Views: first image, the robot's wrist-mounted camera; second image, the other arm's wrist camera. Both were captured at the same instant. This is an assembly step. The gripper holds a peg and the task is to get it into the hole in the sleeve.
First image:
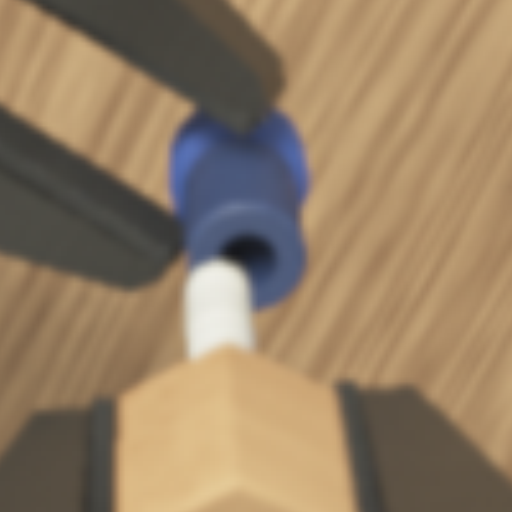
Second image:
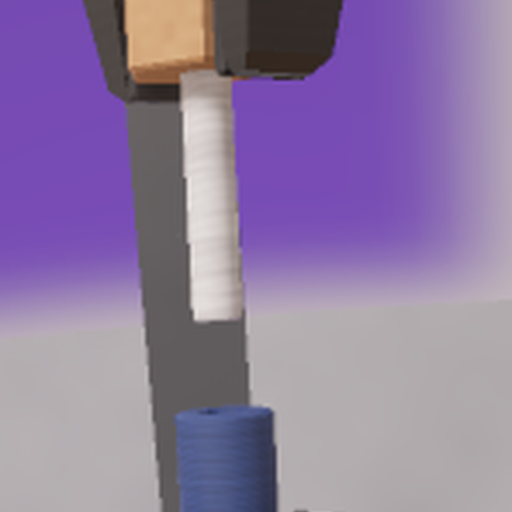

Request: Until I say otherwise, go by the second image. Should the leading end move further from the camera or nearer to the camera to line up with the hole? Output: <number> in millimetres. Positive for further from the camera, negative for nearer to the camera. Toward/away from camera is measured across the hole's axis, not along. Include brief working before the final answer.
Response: The second image: leading end at [218, 320], hole at [224, 410]
The first image: leading end at [217, 290], hole at [247, 260]
Let g be the gap along the axis, d the offset away from the second image's camera, and s the offset to the right in the second image
s ≈ -0.2 mm
In the second image it looks 9.9 mm out along the axis: 1.0 g + 0.1 d = 9.9
In the first image it looks -2.8 mm across the axis (right is positive): 0.82 d - 0.57 s = -2.8
Solving: g = 10.3 mm, d = -3.6 mm
Answer: 3.6
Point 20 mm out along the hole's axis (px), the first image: [257, 360]
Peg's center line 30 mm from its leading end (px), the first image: [229, 463]
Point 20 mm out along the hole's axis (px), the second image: [215, 232]
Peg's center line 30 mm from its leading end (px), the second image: [204, 48]
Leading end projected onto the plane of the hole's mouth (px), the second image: [223, 414]
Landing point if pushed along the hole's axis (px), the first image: [214, 242]
